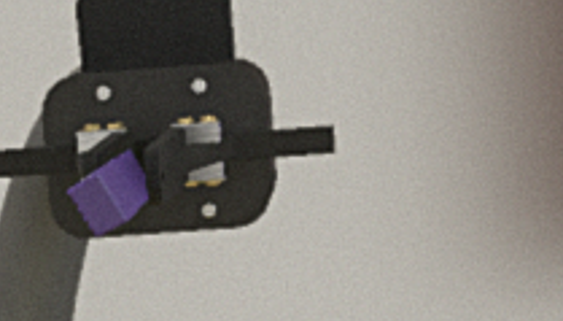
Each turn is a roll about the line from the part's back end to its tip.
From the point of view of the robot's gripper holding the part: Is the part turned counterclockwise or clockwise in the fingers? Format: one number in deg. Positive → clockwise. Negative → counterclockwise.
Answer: 27
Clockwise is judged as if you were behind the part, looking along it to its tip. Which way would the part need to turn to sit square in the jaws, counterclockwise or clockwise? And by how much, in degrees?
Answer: Counterclockwise, 27°
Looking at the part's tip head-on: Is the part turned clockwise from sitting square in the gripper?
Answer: No
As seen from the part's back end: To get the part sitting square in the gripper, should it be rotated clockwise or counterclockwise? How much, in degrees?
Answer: Counterclockwise, 27°
